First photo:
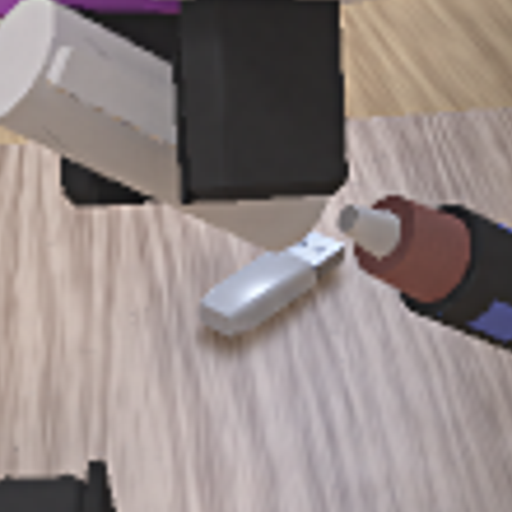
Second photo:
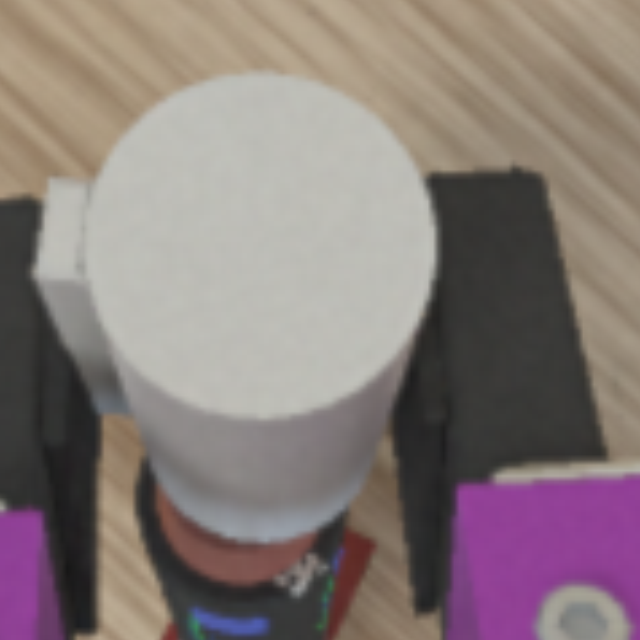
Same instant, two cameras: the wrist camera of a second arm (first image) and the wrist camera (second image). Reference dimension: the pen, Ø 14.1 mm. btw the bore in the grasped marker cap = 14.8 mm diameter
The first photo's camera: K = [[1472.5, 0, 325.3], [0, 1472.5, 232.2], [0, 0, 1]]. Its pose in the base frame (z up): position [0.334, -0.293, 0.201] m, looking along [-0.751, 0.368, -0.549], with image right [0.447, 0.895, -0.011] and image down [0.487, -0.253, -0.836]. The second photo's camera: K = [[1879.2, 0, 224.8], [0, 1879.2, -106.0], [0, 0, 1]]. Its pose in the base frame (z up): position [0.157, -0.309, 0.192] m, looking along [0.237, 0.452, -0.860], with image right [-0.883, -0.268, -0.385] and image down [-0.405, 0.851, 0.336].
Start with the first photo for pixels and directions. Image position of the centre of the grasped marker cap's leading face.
(292, 198)
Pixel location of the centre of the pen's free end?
(347, 218)
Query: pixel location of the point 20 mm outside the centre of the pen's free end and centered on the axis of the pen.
(245, 172)
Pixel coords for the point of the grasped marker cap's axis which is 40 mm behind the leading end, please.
(64, 82)
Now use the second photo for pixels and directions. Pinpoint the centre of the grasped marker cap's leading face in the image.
(261, 417)
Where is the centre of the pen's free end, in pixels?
(237, 447)
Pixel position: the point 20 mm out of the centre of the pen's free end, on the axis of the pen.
(232, 384)
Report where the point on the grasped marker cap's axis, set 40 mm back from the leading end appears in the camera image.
(259, 278)
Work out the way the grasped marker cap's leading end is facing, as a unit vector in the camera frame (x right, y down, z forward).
[0.02, 0.43, 0.90]
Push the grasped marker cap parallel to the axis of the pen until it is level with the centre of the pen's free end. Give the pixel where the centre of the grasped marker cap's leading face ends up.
(262, 445)
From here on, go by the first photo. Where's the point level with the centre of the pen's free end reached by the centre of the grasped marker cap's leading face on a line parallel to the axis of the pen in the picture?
(338, 219)
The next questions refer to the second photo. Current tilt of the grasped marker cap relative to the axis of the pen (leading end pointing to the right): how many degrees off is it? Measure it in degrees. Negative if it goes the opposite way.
0
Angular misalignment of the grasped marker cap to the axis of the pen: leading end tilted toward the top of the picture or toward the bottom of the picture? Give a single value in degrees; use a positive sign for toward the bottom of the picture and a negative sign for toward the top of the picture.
-2
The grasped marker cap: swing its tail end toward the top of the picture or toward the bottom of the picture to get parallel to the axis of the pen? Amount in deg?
up, 2°
